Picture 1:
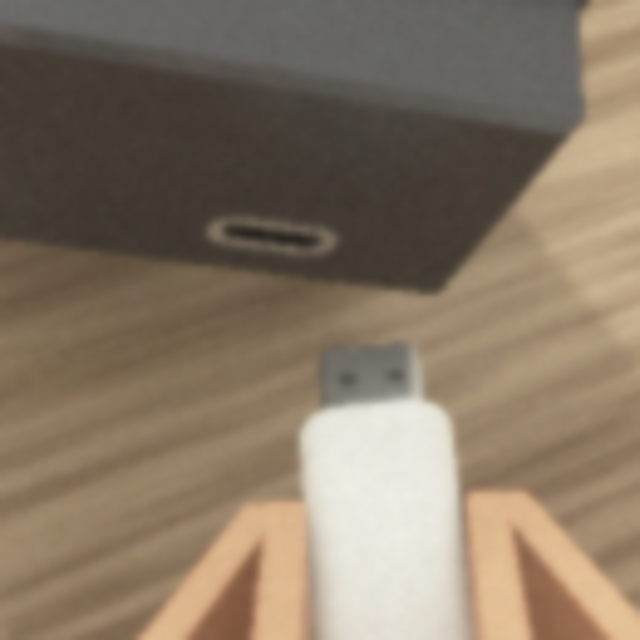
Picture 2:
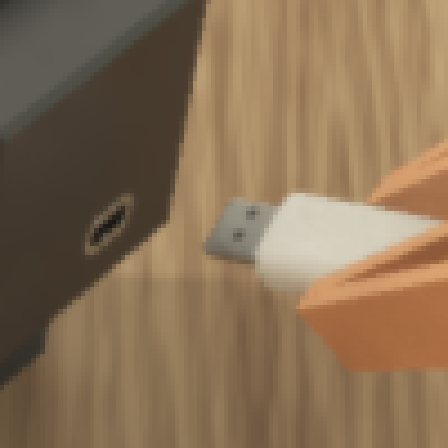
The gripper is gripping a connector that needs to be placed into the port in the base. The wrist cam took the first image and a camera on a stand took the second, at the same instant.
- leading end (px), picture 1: [368, 352]
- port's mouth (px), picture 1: [272, 235]
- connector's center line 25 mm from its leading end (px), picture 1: [393, 632]
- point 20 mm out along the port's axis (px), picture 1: [268, 467]
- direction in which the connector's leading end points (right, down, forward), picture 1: [-0.14, -0.77, 0.62]
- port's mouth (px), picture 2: [108, 224]
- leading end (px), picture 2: [219, 227]
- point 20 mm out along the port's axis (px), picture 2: [275, 291]
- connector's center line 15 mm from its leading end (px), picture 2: [347, 253]
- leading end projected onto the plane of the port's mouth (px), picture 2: [143, 197]
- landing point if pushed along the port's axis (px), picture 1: [367, 249]
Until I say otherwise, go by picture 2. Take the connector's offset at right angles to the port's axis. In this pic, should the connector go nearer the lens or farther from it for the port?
Nearer
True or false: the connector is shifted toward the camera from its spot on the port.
False
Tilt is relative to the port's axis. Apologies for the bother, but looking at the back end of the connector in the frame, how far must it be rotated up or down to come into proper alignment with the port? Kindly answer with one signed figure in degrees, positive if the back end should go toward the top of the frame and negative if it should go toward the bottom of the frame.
-10°
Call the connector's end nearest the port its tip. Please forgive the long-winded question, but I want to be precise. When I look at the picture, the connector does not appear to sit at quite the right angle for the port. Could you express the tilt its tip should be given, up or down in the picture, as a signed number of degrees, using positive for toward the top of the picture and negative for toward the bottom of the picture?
+10°
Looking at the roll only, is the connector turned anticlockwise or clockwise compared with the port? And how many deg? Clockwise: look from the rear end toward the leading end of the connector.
anticlockwise, 19°
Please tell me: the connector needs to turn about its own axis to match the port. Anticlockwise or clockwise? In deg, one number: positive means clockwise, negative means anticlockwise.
19
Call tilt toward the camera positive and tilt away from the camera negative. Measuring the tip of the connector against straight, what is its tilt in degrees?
-5°
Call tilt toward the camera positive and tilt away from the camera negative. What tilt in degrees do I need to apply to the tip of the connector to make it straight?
+5°
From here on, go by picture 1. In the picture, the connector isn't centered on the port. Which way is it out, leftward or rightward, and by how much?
Rightward, 7.8 mm
